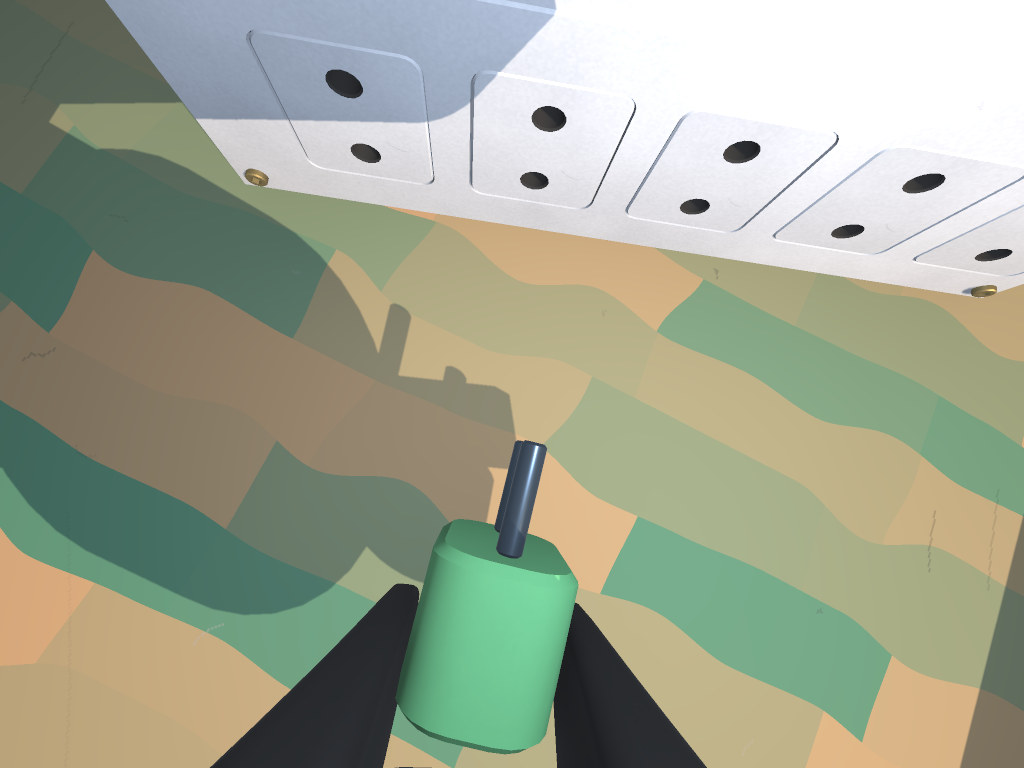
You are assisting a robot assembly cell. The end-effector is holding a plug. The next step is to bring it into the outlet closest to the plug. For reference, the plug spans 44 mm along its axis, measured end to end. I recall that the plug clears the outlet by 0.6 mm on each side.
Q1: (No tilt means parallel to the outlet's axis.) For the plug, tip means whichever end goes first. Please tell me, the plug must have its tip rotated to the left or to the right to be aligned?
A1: To the left.
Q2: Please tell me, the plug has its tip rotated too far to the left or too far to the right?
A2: Too far to the right.
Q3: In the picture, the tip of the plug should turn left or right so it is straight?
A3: left
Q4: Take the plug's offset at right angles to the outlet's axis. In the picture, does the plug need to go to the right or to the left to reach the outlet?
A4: It needs to go to the left.
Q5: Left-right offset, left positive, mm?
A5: -4 mm
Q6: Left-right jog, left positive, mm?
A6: 4 mm
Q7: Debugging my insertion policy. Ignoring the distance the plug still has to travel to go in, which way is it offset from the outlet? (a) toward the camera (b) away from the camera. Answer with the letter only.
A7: b
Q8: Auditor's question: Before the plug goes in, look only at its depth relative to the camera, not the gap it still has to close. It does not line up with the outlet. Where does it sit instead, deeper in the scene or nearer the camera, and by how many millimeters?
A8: Deeper in the scene, 3 mm
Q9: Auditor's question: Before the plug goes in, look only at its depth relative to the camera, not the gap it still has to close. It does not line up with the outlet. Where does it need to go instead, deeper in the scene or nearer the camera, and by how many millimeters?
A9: Nearer the camera, 3 mm
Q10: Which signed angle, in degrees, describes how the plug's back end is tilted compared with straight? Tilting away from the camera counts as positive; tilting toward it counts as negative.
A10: +4°
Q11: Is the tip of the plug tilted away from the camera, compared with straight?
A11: No
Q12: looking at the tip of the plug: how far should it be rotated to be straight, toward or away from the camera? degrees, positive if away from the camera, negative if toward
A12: +4°
